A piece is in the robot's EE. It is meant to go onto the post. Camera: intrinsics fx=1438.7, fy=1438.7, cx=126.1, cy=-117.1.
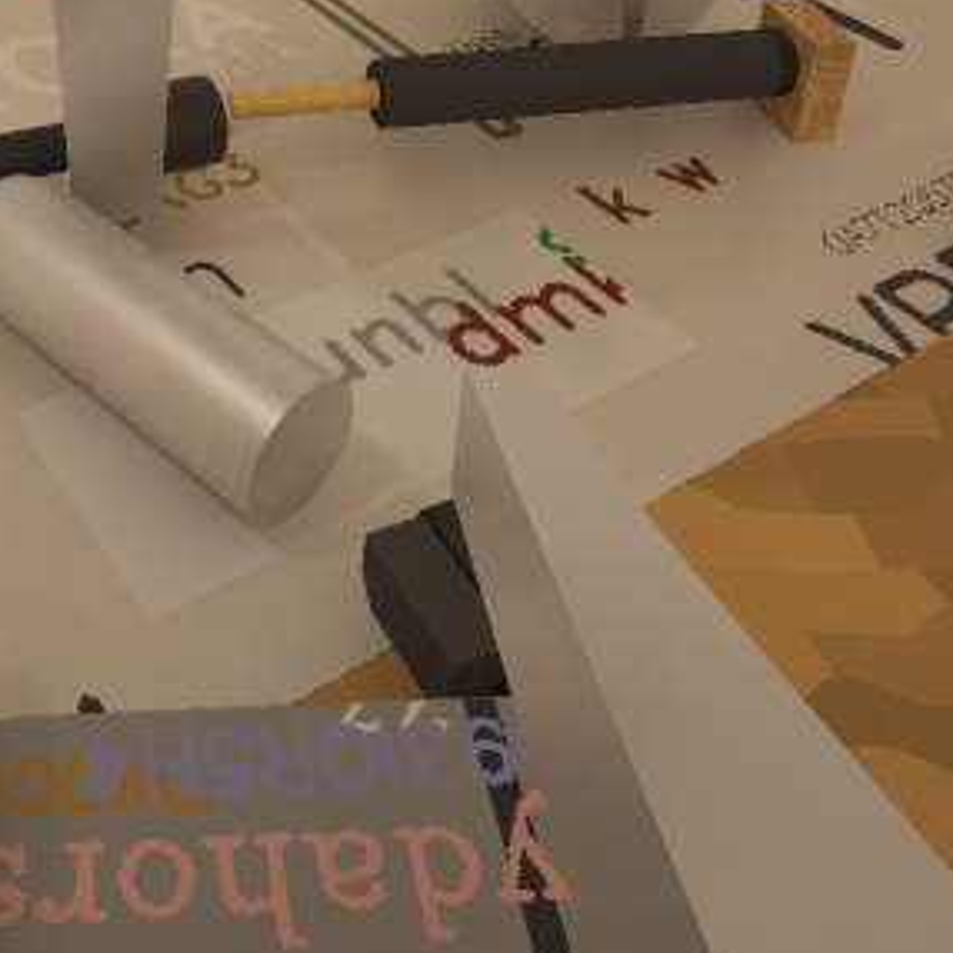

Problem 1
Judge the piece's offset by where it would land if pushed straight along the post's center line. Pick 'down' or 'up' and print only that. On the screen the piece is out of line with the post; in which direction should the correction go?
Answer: up
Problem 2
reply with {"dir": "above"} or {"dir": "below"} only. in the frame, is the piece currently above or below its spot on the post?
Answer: {"dir": "below"}
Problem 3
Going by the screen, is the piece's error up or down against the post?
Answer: The error is down on the screen.
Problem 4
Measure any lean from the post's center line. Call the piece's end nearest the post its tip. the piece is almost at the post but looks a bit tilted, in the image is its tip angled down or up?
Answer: its tip is angled up.
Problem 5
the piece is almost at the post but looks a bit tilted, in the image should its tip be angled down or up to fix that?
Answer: its tip should be angled down.
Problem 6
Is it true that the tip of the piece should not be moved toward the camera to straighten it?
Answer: No
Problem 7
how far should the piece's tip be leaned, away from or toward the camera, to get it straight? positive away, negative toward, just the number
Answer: -14°
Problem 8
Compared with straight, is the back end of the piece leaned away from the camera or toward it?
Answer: Toward the camera
